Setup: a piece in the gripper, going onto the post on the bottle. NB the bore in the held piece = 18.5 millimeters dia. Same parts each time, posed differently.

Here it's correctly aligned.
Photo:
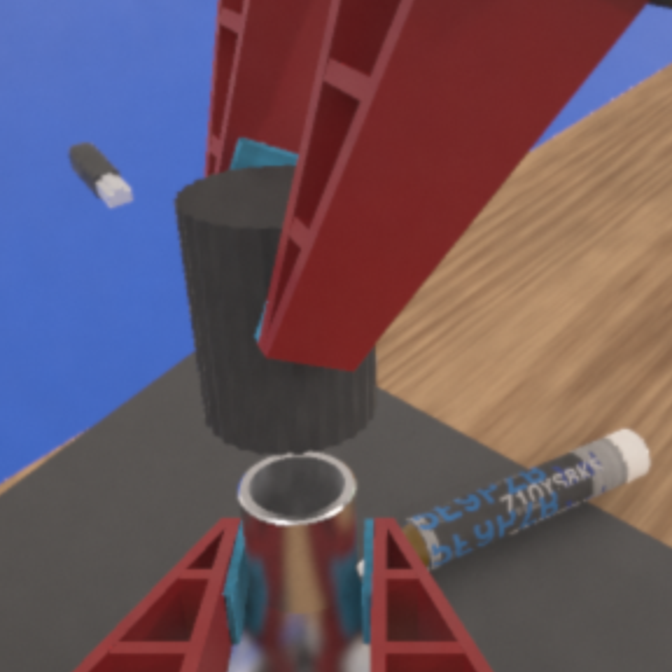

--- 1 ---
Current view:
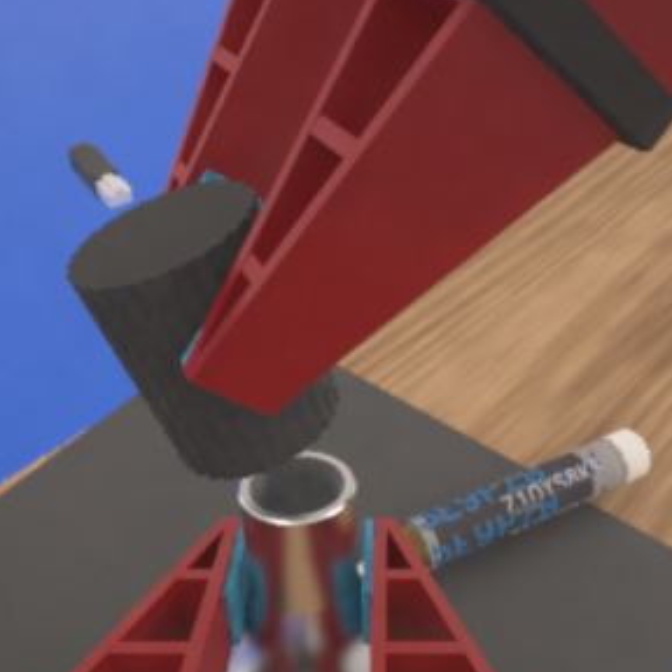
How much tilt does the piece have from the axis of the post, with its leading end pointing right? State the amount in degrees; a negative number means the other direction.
17.9

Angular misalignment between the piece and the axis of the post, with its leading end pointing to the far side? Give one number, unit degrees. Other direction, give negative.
4.1

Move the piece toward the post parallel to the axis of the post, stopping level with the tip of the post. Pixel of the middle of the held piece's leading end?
(266, 487)

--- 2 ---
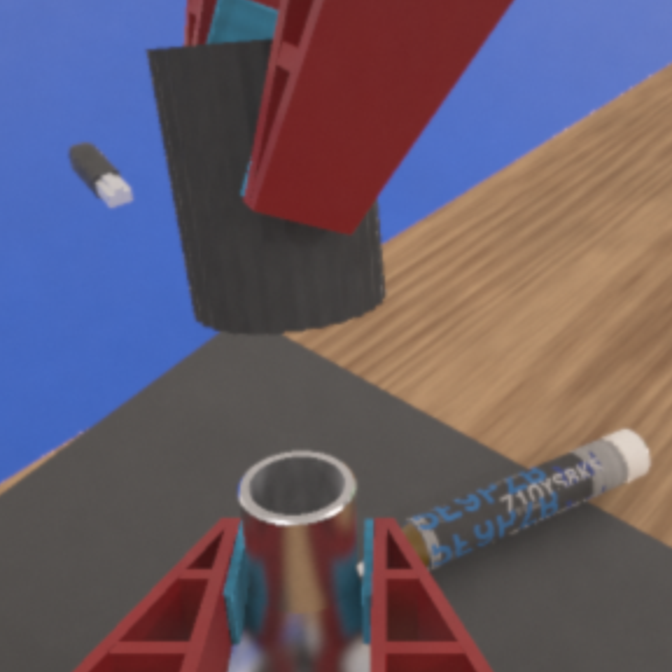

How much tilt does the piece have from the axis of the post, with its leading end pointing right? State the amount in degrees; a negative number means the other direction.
3.2

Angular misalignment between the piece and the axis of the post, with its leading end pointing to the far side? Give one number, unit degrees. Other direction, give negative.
-8.8

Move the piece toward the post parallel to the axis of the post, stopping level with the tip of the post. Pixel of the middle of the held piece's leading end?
(304, 499)

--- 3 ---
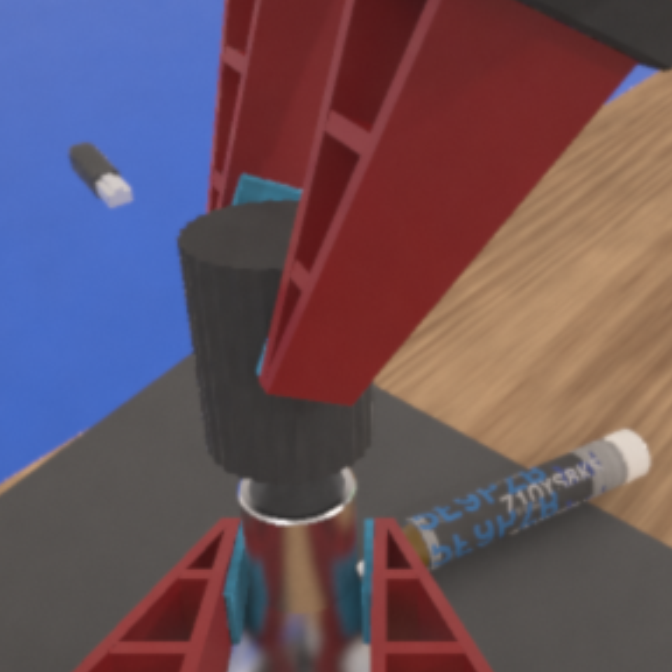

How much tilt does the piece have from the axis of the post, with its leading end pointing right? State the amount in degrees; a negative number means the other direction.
-0.1

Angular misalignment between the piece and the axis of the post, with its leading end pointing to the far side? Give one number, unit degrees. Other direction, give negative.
0.2

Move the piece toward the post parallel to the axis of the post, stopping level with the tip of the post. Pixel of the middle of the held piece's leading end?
(294, 483)

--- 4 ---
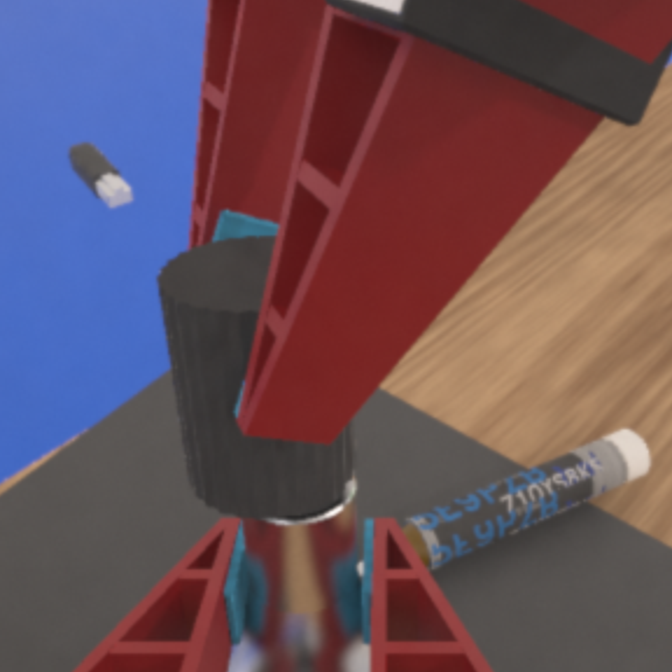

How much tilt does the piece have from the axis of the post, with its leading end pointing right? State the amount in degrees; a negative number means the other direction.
-0.2

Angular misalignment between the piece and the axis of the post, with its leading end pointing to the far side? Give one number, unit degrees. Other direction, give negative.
0.1

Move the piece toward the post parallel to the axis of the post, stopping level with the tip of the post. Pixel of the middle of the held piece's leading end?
(275, 491)

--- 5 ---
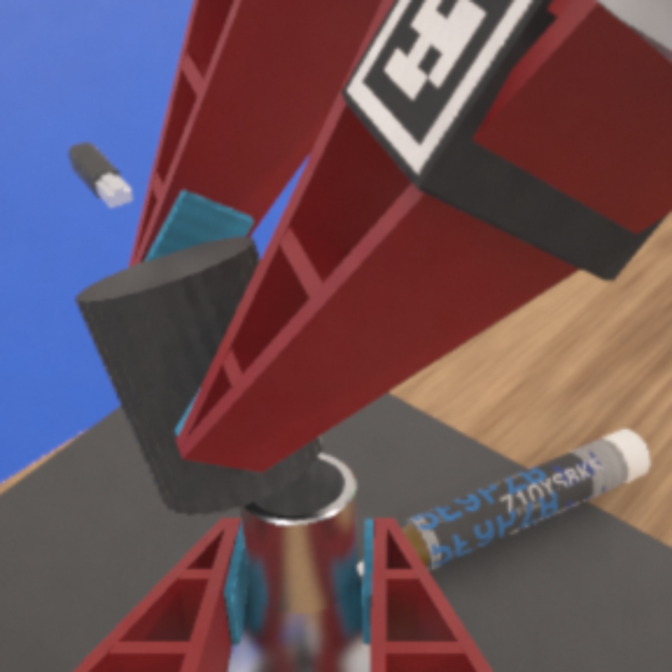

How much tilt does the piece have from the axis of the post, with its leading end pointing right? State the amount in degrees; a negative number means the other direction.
13.6

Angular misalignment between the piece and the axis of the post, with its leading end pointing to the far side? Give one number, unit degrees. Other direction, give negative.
-12.1

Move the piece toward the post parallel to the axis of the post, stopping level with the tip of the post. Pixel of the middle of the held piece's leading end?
(246, 494)

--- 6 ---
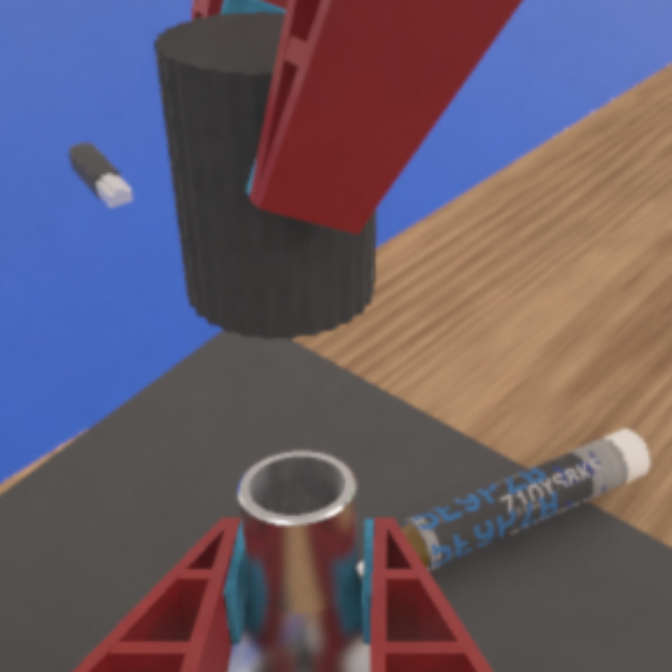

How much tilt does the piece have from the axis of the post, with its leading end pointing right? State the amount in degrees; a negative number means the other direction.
-1.3

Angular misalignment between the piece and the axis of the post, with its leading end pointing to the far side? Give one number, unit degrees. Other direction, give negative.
6.2

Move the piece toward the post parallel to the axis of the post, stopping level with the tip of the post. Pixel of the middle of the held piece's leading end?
(296, 483)

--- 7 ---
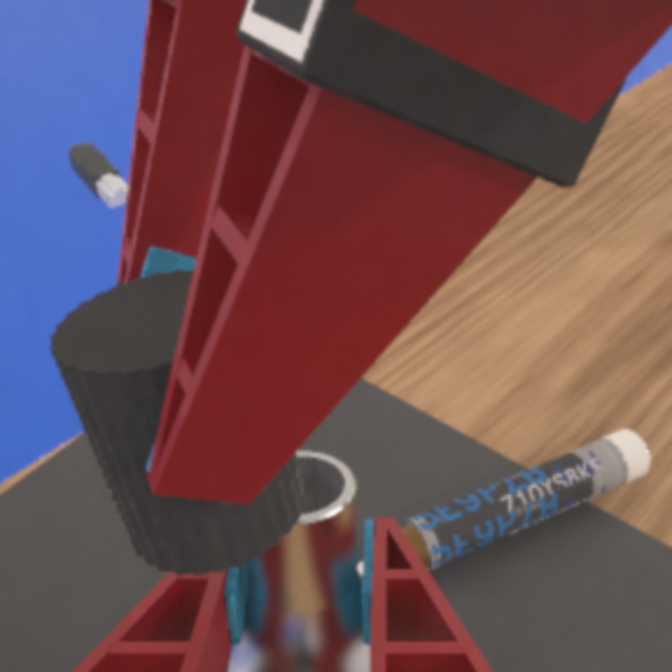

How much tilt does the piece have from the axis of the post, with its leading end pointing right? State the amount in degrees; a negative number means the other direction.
7.6

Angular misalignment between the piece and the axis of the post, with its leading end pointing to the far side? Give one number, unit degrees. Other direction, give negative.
1.4

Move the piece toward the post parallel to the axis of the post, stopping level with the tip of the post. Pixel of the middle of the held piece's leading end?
(221, 529)
